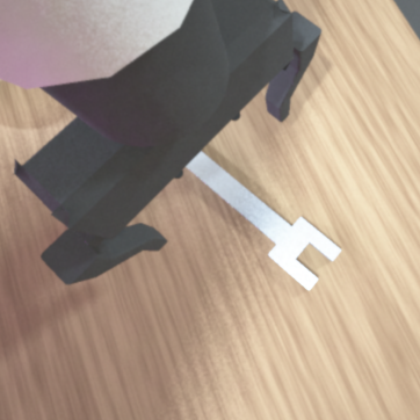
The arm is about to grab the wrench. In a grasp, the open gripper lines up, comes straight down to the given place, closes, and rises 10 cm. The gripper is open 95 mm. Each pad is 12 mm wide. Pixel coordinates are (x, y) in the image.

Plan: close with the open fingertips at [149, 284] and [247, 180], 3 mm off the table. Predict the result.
It's held firmly, and lifts cleanly.
